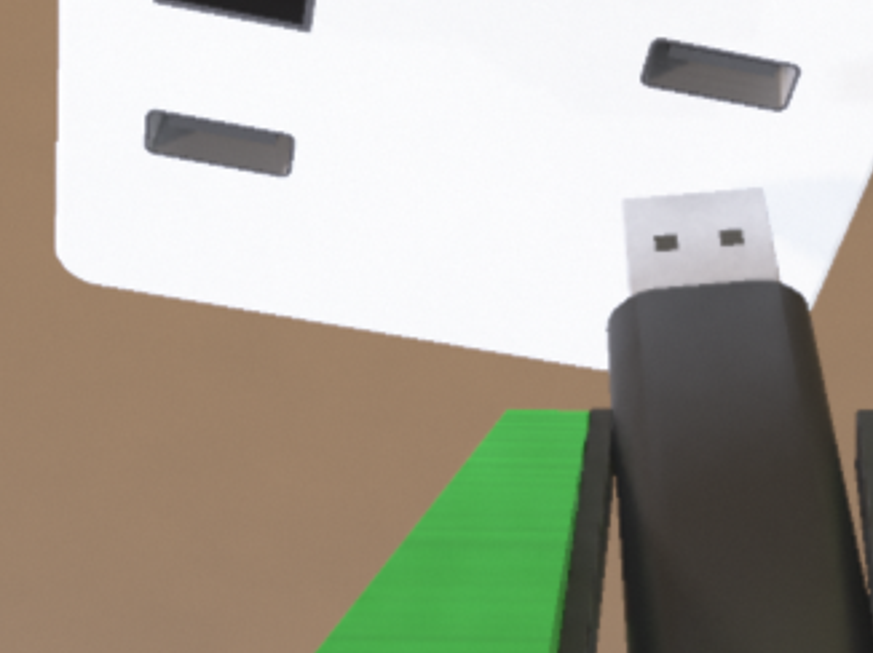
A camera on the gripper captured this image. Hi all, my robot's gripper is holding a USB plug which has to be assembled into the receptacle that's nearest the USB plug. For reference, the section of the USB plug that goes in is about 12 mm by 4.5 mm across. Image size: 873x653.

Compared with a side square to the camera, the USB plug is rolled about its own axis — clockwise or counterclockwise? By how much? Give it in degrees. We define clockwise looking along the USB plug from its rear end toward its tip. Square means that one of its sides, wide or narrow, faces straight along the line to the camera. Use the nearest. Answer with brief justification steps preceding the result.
Across its tip, its midline runs from (621, 216) to (763, 204)
Square to the camera, that would run from (622, 220) to (763, 200)
So it's rolled about 5° clockwise
Answer: clockwise, 5 deg
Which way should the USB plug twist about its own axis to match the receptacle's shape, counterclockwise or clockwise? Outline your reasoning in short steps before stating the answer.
Across its tip, its midline runs from (621, 216) to (763, 204)
Matched to the receptacle, that would run from (623, 202) to (760, 217)
So it's rolled about 15° counterclockwise
Answer: clockwise
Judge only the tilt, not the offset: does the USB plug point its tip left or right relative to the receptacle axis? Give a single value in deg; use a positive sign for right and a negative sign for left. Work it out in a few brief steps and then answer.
Tip at (692, 210)
30 mm back along its center line: (734, 523)
If it were straight, that would be at (684, 539)
The difference has a component of 50.3 px right
At about 14.58 px/mm, that's 50.3 / 14.58 = 3.4 mm
Its rear end leans asin(3.4 / 30) = 7° that way, so its tip points left
Answer: -7
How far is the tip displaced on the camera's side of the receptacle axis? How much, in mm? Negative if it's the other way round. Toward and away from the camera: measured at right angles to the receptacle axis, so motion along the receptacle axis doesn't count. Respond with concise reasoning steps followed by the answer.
Tip at (692, 210), receptacle at (720, 75)
Gap along the axis ≈ 9.8 mm
Pushed straight in, it lands at (694, 127)
Its miss has a component of 52.4 px away from the camera
Scale that way ≈ 8.28 px/mm
Offset = 52.4 / 8.28 = 6.3 mm
Answer: -6.3
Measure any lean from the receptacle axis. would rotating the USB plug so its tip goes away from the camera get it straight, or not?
no
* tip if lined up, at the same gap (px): (719, 157)
